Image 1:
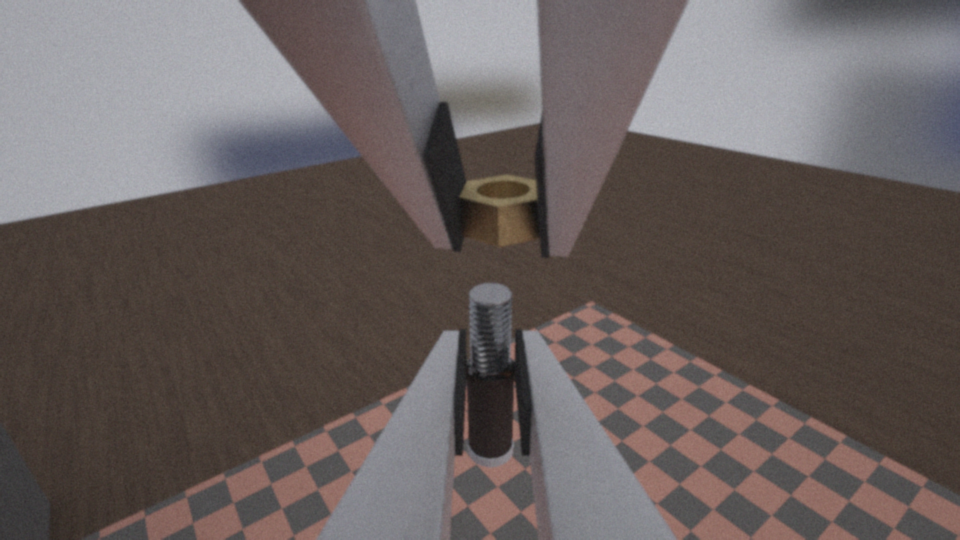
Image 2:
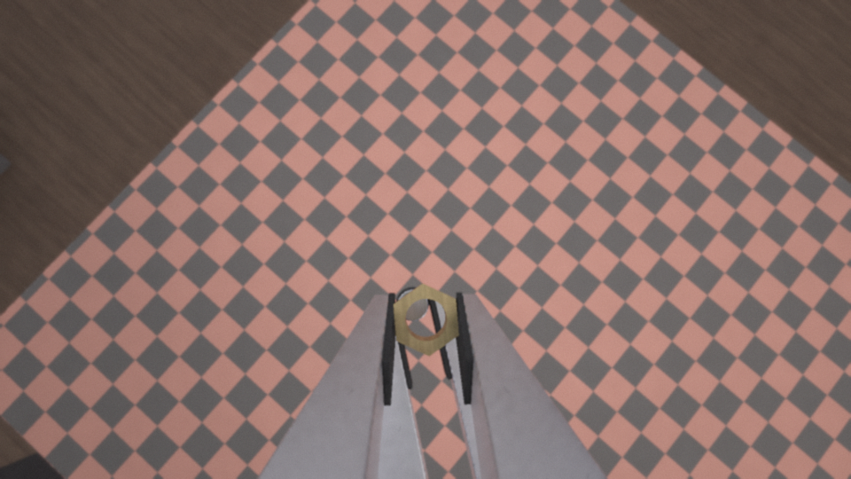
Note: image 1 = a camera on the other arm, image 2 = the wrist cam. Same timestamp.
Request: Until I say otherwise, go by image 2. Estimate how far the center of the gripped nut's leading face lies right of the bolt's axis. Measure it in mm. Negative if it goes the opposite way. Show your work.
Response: Leading end at (425,316), bolt at (412,305)
Gap along the axis ≈ 17.2 mm
Pushed straight on, it lands at (423,313)
Its miss has a component of 10.7 px right
Scale that way ≈ 3.19 px/mm
Offset = 10.7 / 3.19 = 3.4 mm
So: +3.4
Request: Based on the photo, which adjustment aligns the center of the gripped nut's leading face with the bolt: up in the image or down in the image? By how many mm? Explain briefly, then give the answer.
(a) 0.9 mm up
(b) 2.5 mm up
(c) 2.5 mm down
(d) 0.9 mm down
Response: Leading end at (425,316), bolt at (412,305)
Gap along the axis ≈ 17.2 mm
Pushed straight on, it lands at (423,313)
Its miss has a component of 8.2 px down in the image
Scale that way ≈ 3.23 px/mm
Offset = 8.2 / 3.23 = 2.5 mm
So: b
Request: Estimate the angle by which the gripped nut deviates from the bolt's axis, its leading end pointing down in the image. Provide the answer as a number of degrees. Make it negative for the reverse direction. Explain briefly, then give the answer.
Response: Leading end at (425,316)
10 mm back along its center line: (426,320)
If it were straight, that would be at (427,319)
The difference has a component of 1.1 px down in the image
At about 4.01 px/mm, that's 1.1 / 4.01 = 0.3 mm
Its rear end leans asin(0.3 / 10) = 2° that way, so its leading end points up in the image
So: -2
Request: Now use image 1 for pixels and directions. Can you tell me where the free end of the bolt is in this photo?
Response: (490,292)
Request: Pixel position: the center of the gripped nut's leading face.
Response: (503,228)
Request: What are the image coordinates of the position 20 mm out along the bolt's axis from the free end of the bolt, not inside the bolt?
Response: (490,210)
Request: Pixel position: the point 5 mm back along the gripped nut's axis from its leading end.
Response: (503,205)
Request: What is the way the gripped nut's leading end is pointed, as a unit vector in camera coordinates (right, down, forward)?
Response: [0.03, 0.88, 0.47]
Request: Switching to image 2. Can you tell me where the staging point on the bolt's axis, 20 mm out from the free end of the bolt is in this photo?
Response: (413,308)
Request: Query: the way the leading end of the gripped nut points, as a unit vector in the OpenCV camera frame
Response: [-0.02, 0.09, 1.00]
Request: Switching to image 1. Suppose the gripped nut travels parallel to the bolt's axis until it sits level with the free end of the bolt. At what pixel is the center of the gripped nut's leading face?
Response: (502,299)
